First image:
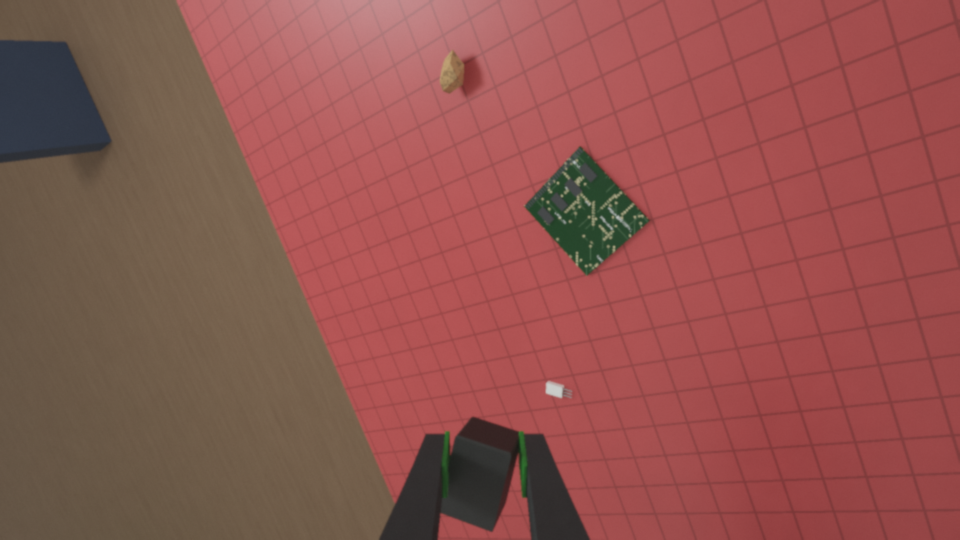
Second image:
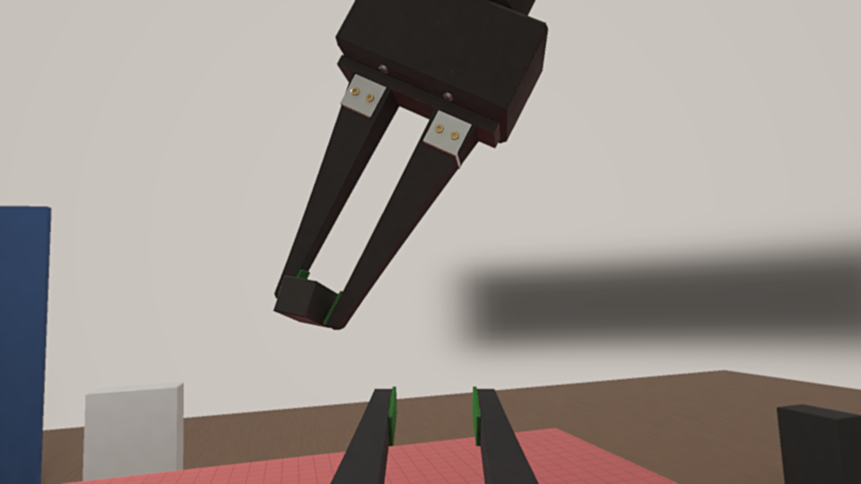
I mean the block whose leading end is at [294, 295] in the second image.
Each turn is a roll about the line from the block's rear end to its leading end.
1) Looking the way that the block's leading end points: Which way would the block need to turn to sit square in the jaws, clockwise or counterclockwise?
Counterclockwise

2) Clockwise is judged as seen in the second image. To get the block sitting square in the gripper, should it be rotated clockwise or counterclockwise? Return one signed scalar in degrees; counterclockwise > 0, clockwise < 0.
-15

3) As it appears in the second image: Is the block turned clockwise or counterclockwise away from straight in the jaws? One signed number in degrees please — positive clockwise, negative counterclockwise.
-15

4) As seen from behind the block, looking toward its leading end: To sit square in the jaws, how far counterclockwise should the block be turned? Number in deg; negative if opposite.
15
